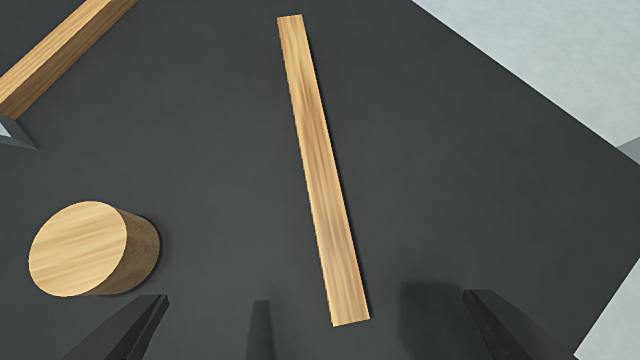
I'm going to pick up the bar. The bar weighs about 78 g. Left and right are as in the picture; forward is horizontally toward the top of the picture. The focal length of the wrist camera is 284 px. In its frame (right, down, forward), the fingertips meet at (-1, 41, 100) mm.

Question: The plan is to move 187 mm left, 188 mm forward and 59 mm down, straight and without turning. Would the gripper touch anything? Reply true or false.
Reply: false

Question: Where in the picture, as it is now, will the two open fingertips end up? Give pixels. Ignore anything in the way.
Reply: (4, 28) and (140, 28)

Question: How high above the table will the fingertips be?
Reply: 42 mm

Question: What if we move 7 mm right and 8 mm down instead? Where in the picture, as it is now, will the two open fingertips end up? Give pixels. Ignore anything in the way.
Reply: (198, 297) and (471, 293)

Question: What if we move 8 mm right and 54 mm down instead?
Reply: (233, 293) and (428, 290)

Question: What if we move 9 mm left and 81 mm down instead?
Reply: (219, 292) and (385, 289)

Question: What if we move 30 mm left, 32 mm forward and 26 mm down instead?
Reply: (144, 221) and (362, 218)

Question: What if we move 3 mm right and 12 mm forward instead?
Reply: (183, 261) and (464, 257)

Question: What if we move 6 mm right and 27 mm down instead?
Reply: (213, 295) and (447, 291)

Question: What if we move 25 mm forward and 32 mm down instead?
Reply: (210, 239) and (422, 236)
